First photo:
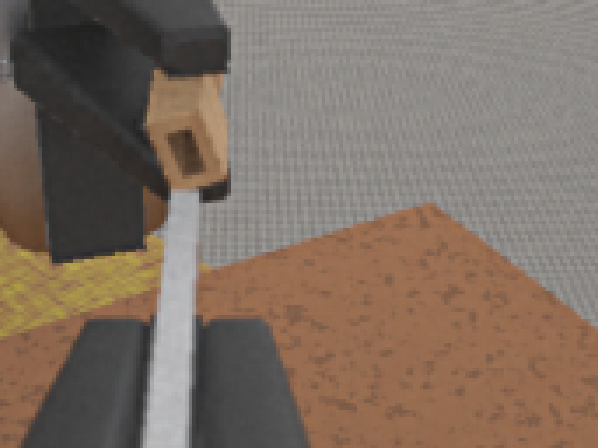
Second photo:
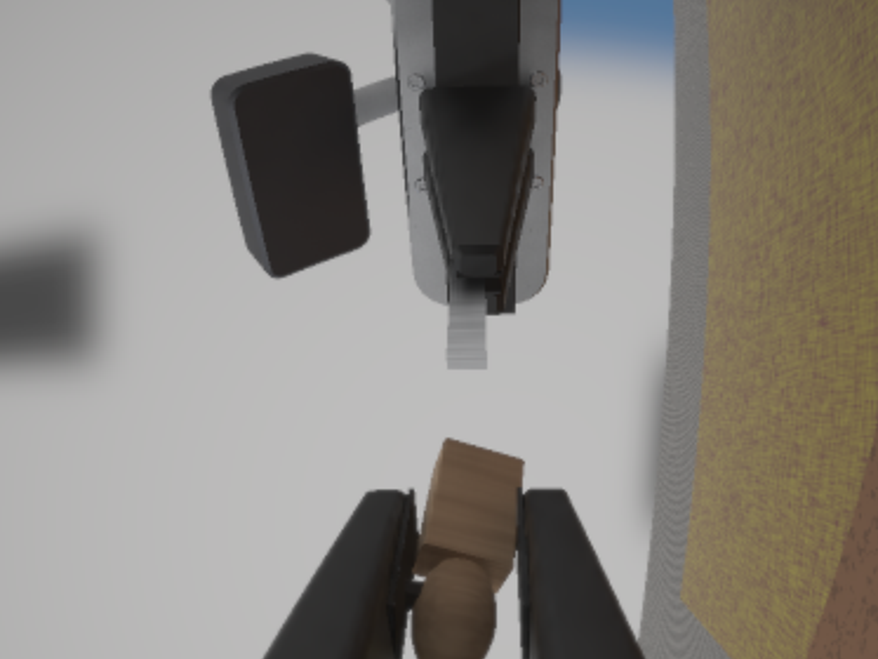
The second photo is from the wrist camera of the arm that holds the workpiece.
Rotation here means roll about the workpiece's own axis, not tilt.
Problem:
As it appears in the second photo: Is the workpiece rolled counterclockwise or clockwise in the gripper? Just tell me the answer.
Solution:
Clockwise

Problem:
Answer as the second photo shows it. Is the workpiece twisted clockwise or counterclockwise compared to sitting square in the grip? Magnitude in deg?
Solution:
Clockwise, 18°

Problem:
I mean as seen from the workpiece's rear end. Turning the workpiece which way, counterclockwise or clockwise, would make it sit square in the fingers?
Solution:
Counterclockwise

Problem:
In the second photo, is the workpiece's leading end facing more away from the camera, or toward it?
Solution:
Away
